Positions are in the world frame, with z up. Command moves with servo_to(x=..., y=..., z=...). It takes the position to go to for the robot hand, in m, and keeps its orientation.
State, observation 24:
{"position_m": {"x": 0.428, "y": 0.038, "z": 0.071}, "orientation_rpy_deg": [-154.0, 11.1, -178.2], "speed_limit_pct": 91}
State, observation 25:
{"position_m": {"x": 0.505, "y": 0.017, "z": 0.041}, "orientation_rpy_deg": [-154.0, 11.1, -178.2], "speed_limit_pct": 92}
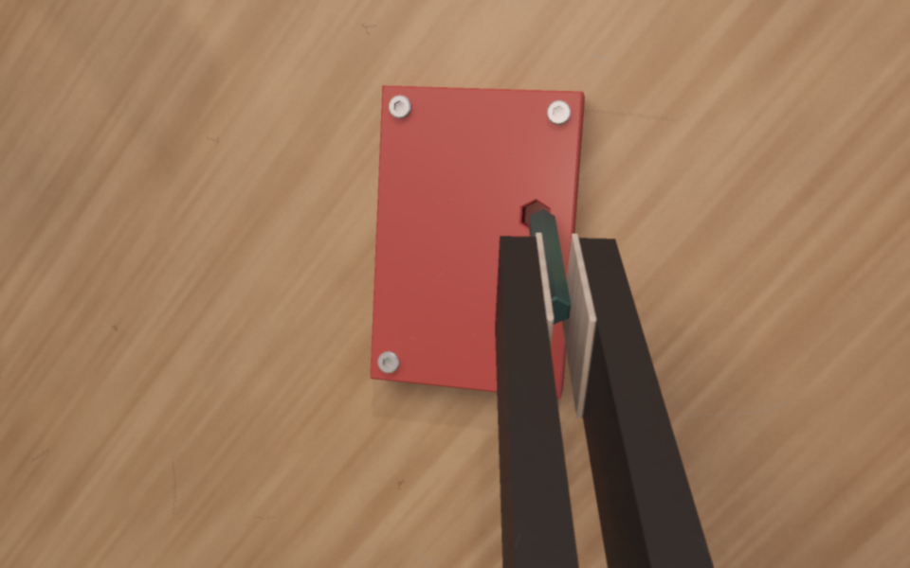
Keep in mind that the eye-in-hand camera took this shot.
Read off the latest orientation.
[-154.0, 11.1, -178.2]

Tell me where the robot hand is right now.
{"x": 0.505, "y": 0.017, "z": 0.041}

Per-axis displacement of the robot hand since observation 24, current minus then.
{"x": 0.077, "y": -0.021, "z": -0.030}
